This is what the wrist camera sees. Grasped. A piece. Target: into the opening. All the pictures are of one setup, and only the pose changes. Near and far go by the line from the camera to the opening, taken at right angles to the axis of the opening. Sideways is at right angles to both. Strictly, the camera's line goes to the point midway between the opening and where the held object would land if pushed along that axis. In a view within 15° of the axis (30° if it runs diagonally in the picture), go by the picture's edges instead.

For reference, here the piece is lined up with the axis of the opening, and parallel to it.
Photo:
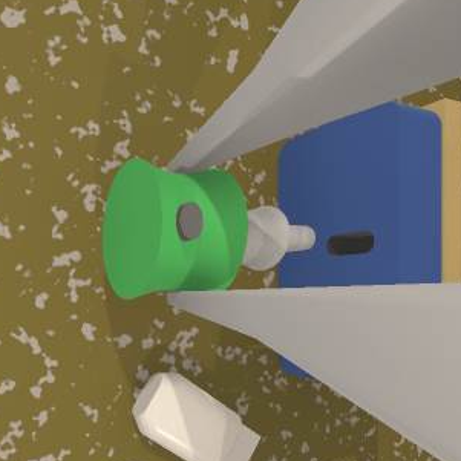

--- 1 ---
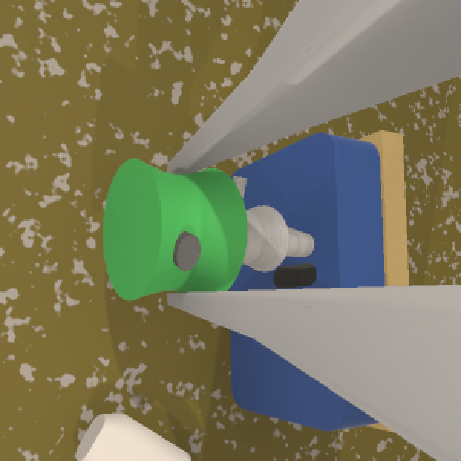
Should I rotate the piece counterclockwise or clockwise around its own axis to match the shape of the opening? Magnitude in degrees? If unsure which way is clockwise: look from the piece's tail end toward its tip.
counterclockwise, 23.9 deg
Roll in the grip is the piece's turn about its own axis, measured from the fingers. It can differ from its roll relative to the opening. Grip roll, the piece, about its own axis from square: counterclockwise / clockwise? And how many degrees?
clockwise, 21.2 deg
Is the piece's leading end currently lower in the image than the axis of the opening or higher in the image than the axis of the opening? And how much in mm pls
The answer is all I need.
higher, 11 mm

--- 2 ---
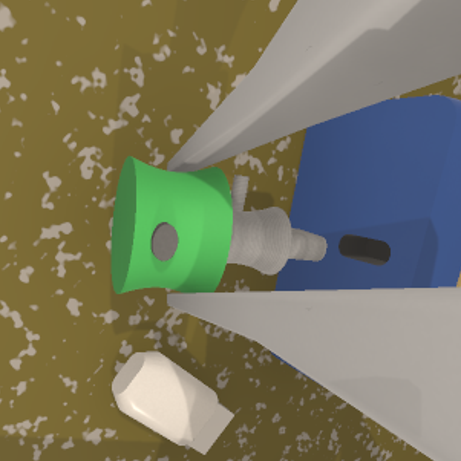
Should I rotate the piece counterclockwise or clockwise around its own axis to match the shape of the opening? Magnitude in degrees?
counterclockwise, 1.3 deg
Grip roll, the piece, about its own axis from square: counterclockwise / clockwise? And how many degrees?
clockwise, 17.4 deg
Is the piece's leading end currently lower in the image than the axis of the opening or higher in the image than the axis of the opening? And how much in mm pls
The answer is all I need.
0 mm

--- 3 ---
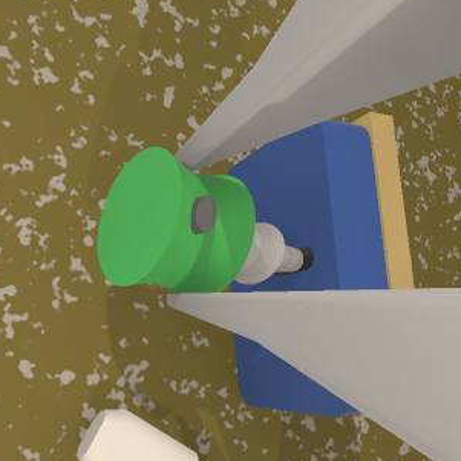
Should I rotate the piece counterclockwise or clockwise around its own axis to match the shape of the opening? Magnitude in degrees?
counterclockwise, 7.8 deg
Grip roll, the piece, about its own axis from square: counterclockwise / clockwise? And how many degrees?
clockwise, 0.7 deg

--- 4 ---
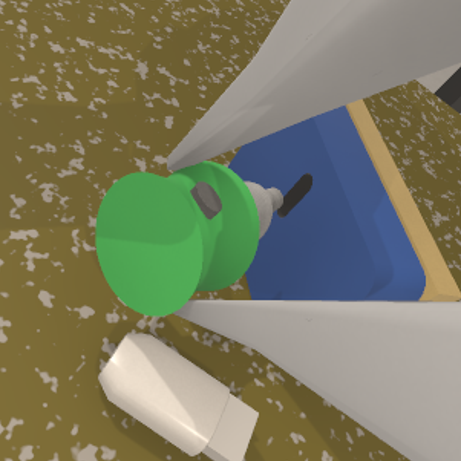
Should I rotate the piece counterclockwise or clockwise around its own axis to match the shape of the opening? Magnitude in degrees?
counterclockwise, 5.5 deg
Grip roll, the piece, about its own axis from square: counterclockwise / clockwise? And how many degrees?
counterclockwise, 26.7 deg
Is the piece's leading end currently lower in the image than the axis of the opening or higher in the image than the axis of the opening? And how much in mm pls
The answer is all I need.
lower, 6 mm

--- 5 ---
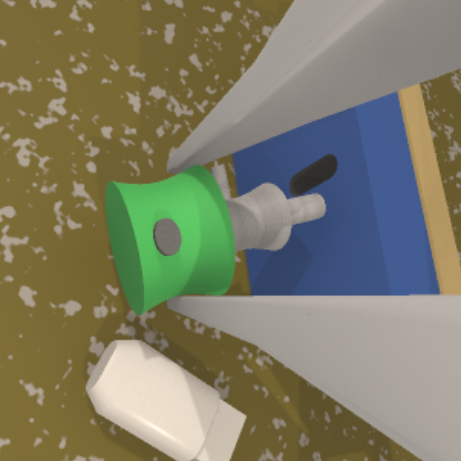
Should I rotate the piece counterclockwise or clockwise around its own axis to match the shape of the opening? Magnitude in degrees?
counterclockwise, 12.2 deg
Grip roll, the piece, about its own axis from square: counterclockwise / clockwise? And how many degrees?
clockwise, 1.7 deg
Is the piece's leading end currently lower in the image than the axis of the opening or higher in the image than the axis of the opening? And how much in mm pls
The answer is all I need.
lower, 9 mm

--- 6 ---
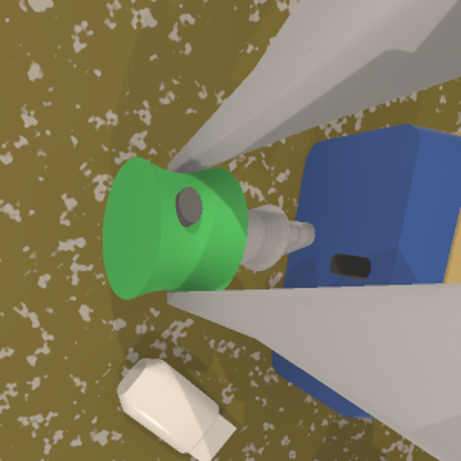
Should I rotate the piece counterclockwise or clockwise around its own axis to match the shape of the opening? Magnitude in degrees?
clockwise, 21.7 deg
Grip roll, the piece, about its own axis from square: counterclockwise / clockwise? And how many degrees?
counterclockwise, 10.6 deg
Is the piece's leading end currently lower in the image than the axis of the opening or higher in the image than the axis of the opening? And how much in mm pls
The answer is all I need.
higher, 6 mm

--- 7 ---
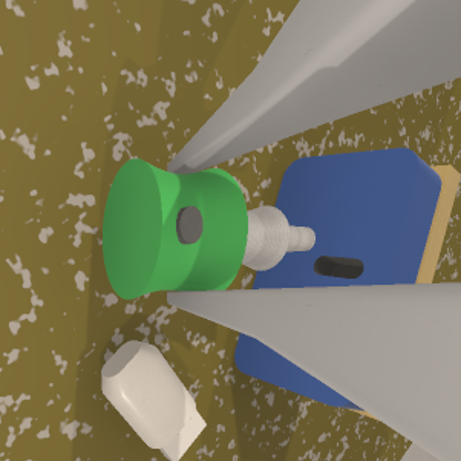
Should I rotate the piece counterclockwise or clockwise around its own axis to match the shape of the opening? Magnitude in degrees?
clockwise, 4.9 deg
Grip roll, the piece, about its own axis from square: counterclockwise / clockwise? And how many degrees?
clockwise, 2.6 deg
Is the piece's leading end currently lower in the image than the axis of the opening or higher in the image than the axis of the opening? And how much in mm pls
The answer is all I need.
higher, 1 mm
